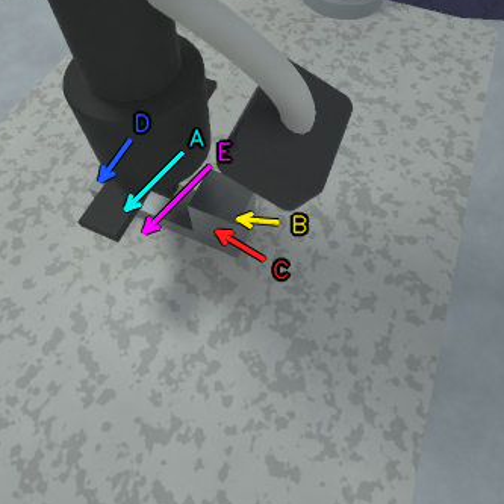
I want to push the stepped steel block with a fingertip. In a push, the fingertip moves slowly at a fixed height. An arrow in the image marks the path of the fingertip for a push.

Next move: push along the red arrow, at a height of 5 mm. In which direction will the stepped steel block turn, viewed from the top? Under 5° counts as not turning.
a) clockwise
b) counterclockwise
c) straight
c
